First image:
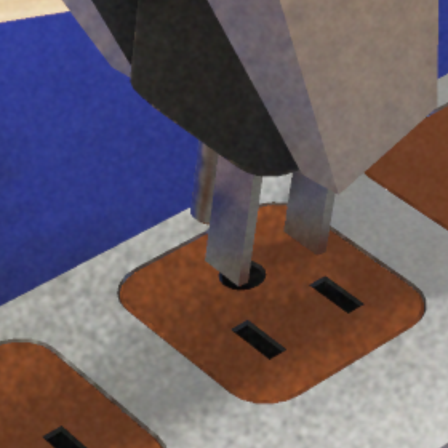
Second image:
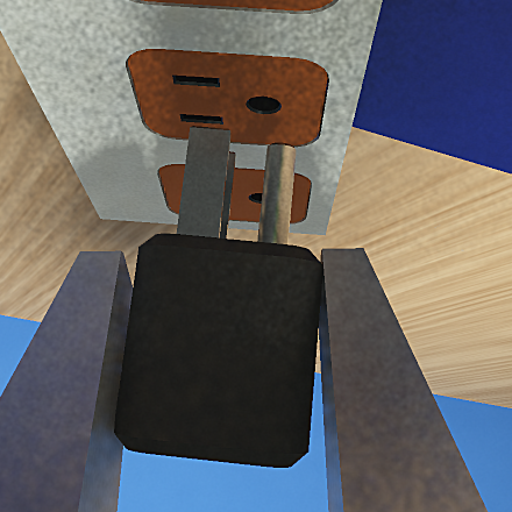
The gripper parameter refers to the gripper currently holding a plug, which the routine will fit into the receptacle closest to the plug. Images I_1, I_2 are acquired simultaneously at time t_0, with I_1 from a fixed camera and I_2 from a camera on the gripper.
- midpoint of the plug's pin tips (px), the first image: (238,238)
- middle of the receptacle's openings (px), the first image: (271,297)
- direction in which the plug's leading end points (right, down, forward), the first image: [-0.17, 0.85, 0.50]
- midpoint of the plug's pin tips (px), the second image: (245,142)
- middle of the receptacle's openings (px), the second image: (229,103)
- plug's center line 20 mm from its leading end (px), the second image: (232,265)
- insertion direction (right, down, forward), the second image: [0.08, -0.91, 0.41]
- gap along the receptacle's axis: 8.3 mm
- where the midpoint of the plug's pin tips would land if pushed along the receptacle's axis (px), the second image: (250,98)
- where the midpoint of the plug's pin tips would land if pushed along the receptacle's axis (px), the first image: (241,290)
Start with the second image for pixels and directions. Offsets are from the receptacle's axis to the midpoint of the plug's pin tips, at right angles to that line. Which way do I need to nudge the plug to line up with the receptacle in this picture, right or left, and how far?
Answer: Left, 3.4 mm
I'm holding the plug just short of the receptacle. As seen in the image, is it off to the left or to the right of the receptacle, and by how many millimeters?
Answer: To the right, 3.4 mm
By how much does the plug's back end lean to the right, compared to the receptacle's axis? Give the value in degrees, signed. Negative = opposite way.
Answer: -1
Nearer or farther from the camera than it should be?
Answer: nearer
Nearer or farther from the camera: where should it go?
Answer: farther
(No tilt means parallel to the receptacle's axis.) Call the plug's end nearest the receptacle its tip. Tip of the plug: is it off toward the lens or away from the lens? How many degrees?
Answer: Toward the lens, 10°
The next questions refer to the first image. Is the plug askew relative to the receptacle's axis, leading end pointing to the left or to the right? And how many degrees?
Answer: 9° left
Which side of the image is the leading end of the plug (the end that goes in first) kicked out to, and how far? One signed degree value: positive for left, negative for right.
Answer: 9°
